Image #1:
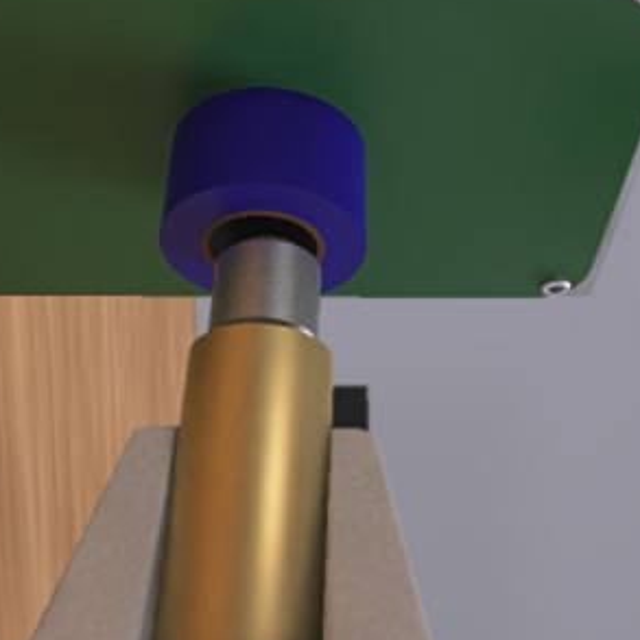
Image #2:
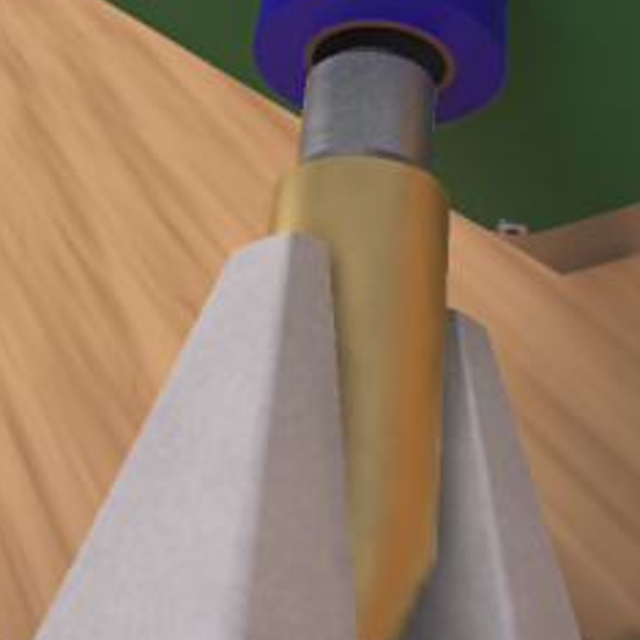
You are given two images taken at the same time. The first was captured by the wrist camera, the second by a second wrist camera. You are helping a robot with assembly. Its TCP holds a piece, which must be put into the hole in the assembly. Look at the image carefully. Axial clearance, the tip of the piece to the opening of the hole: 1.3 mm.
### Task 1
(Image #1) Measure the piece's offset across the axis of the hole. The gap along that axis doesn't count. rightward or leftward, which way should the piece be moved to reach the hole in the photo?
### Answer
leftward

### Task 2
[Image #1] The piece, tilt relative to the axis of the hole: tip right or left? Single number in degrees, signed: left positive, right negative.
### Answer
-1

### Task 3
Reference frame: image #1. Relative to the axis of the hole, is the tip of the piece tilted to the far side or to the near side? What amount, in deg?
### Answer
1° to the near side
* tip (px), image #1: [269, 256]
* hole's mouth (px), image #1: [263, 247]
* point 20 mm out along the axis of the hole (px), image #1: [252, 395]
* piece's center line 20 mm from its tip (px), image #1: [257, 408]
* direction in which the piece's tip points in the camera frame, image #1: [0.02, -0.81, 0.58]
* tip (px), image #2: [372, 71]
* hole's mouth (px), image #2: [379, 64]
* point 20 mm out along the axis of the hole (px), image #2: [360, 248]
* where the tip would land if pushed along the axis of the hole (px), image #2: [374, 60]
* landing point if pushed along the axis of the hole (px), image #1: [270, 247]
